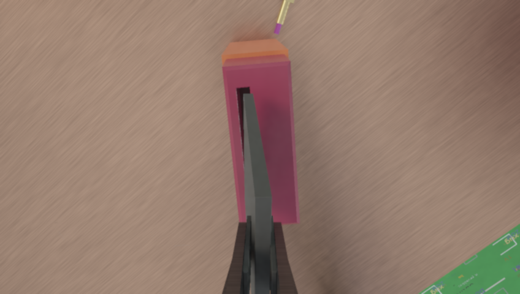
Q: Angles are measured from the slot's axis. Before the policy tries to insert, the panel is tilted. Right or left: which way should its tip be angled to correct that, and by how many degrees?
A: Right, 2.5 degrees

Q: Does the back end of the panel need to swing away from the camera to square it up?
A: No

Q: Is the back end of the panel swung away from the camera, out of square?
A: Yes

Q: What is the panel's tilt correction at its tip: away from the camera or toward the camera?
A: The tip needs 6.5° away from the camera.

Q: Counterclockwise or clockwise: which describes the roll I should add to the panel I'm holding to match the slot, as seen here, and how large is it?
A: Counterclockwise, 4.8°.

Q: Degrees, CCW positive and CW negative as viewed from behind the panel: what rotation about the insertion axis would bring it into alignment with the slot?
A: 4.8°
